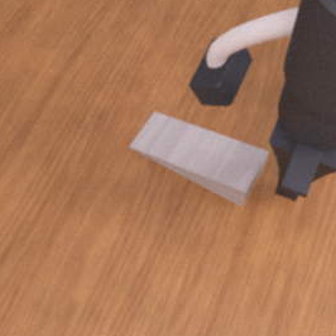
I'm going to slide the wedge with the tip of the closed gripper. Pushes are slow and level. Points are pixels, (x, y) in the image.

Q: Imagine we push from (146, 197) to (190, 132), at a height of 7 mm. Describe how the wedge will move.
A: It slides, and turns clockwise by about 45° (seen from above).

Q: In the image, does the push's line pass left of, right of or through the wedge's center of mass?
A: Left of it

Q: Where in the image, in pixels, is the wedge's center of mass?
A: (211, 160)

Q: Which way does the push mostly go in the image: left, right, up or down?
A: up
